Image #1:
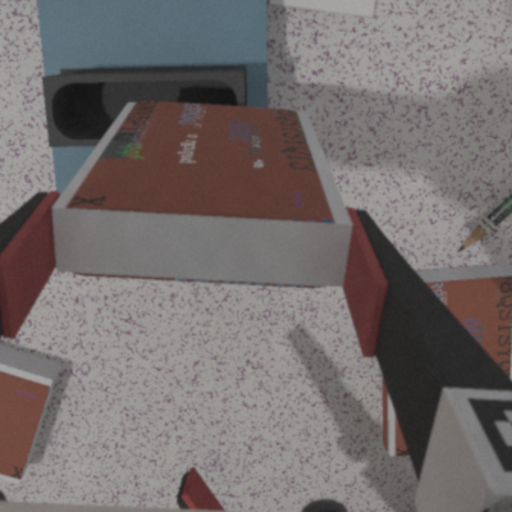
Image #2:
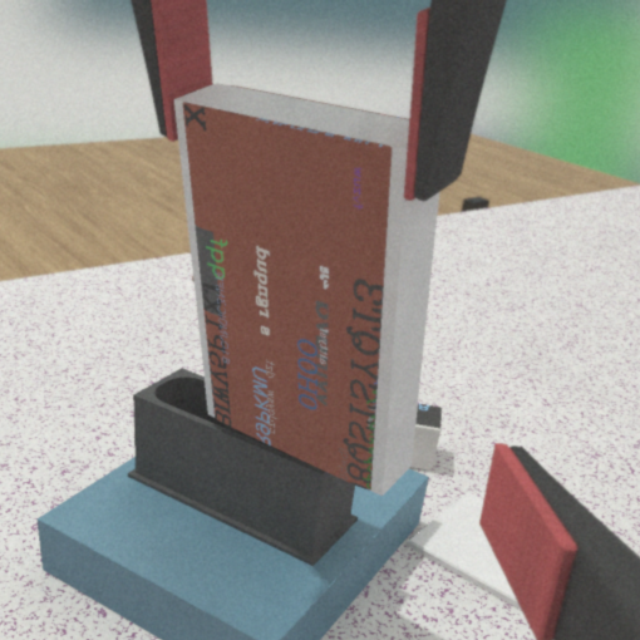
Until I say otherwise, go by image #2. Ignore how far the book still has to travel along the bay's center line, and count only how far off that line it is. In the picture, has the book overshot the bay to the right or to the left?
It has overshot to the right.

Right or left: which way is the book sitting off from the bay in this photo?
right

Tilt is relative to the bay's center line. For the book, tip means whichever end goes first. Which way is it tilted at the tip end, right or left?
right

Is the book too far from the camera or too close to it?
Too close to the camera, by 19.6 mm.

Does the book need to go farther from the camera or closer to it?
Farther from the camera, by 19.6 mm.

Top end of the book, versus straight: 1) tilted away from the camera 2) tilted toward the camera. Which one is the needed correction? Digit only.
1

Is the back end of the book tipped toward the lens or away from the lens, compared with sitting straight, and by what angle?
Toward the lens, 7°

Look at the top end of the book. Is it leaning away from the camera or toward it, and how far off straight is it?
Toward the camera, 7 degrees

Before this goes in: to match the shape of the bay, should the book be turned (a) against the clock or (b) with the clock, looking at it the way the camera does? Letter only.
a

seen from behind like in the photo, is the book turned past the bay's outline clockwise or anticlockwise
clockwise
